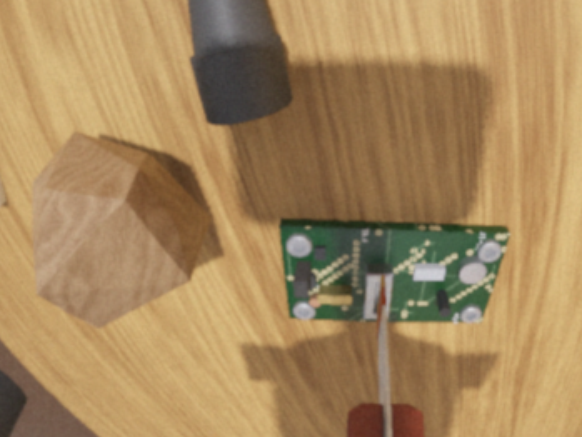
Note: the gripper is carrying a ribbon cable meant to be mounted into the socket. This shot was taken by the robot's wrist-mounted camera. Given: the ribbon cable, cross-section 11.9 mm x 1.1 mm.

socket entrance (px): (378, 298)
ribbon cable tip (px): (380, 293)
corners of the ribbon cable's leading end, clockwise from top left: (380, 275), (385, 275), (380, 309), (376, 309)
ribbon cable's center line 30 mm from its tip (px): (384, 396)
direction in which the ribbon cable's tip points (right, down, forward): [0.03, -0.58, 0.81]
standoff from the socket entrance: 10.3 mm
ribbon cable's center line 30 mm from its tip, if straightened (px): (384, 396)
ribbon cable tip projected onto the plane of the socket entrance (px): (379, 266)
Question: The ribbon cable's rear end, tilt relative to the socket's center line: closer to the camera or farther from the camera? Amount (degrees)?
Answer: 0°
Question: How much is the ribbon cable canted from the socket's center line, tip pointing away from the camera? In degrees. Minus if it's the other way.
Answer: 0
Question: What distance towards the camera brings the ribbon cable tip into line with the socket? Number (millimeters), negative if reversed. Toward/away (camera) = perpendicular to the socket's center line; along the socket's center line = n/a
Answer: -12.2
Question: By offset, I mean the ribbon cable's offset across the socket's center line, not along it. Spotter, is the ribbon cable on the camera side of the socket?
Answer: Yes
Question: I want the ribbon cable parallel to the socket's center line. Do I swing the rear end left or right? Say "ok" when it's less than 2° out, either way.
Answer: ok
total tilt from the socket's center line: 0°
